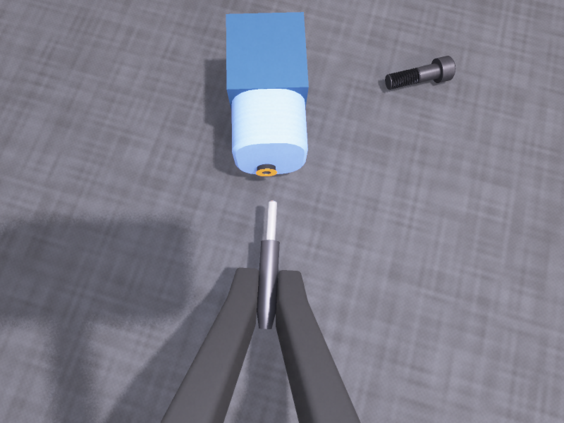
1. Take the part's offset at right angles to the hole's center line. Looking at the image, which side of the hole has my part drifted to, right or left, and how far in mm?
Right, 2 mm

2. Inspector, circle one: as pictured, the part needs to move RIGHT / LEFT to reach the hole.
Left

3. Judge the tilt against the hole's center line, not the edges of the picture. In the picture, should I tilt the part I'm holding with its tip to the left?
Yes
